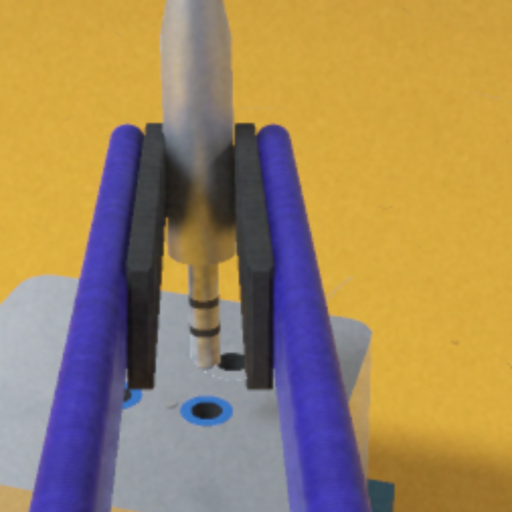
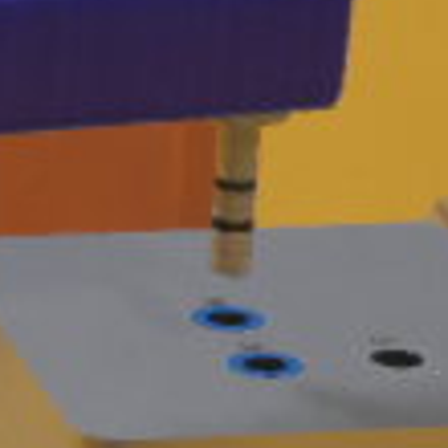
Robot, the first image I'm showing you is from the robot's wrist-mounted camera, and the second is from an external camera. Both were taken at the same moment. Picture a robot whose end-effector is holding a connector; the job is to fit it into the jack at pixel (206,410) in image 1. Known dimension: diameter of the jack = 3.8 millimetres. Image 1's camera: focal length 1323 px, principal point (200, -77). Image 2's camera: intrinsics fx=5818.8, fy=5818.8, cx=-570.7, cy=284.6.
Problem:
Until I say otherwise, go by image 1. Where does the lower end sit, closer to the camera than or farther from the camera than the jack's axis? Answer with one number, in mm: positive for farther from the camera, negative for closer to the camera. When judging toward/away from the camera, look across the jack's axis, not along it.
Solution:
-4
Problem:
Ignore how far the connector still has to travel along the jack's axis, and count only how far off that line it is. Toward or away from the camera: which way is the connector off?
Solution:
Toward the camera
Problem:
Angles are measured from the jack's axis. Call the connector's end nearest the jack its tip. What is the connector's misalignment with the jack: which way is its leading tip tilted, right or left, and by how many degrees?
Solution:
Right, 2 degrees
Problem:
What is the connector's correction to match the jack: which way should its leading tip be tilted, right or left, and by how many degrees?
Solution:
Left, 2 degrees
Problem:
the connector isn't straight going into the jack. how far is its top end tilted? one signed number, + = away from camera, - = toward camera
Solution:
+2°
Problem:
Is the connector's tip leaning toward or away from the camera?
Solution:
It's leaning toward the camera.
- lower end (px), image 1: (206, 364)
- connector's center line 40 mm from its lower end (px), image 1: (195, 29)
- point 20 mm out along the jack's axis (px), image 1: (206, 256)
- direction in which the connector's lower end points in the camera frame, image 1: [0.03, 0.98, 0.17]
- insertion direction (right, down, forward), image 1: [0.00, 0.98, 0.20]
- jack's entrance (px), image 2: (265, 364)
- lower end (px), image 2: (229, 275)
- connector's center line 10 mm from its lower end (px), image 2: (237, 160)
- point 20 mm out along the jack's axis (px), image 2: (279, 139)
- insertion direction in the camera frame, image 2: [-0.01, 0.94, 0.33]
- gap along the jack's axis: 9 mm
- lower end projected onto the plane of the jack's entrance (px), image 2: (223, 371)
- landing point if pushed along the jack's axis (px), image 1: (206, 430)
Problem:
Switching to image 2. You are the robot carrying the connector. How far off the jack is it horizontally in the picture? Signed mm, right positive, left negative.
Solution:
-3 mm
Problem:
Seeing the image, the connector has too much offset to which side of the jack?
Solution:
The left
